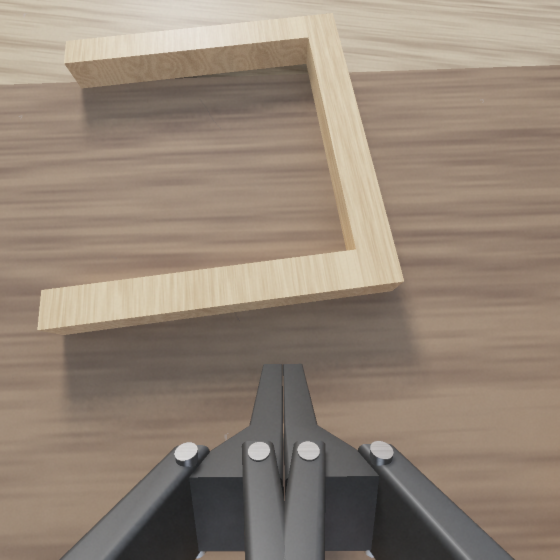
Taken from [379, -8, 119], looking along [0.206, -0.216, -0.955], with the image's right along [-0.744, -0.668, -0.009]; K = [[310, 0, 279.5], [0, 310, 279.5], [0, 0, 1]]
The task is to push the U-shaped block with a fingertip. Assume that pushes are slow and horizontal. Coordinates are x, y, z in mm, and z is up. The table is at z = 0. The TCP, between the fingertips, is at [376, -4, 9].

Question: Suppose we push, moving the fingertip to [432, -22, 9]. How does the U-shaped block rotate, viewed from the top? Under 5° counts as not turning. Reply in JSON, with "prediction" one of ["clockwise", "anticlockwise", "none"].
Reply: {"prediction": "clockwise"}

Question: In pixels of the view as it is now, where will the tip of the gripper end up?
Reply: [205, 251]
